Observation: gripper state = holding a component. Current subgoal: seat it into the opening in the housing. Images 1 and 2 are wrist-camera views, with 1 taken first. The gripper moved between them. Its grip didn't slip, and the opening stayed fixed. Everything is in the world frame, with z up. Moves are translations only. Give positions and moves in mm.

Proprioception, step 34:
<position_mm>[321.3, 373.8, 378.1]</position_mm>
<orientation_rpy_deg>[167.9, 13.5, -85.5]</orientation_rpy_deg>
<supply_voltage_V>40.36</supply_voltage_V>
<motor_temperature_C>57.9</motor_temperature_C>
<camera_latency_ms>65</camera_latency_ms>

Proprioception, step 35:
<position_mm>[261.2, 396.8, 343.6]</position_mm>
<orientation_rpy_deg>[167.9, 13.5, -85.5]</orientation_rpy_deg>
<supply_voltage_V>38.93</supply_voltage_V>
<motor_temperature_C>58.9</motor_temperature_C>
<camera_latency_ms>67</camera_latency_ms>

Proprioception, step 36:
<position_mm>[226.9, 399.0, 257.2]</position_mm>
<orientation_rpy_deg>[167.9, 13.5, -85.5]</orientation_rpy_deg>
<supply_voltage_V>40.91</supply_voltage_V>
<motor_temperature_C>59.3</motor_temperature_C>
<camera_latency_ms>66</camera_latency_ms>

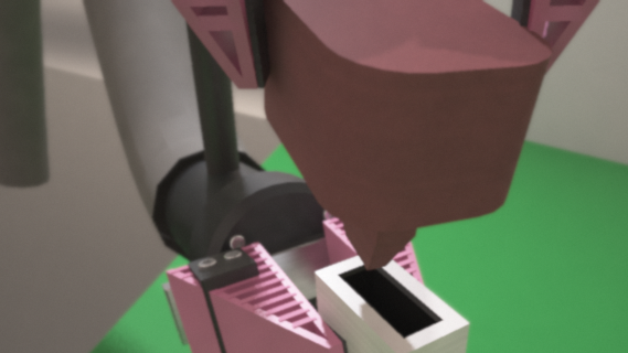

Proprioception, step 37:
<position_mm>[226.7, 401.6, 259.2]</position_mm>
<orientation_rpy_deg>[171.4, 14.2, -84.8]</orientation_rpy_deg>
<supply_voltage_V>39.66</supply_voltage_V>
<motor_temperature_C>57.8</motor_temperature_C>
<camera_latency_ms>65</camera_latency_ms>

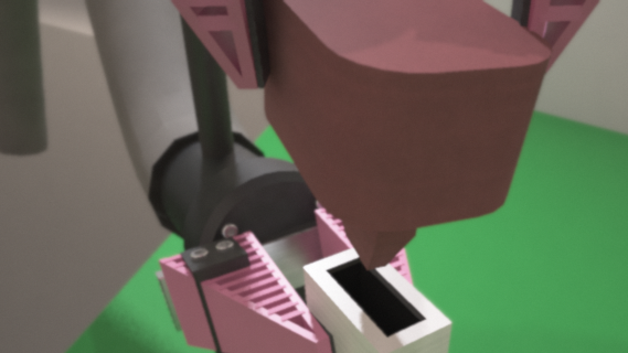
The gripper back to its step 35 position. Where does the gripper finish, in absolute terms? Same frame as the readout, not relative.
[261.2, 396.8, 343.6]

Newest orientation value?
[171.4, 14.2, -84.8]
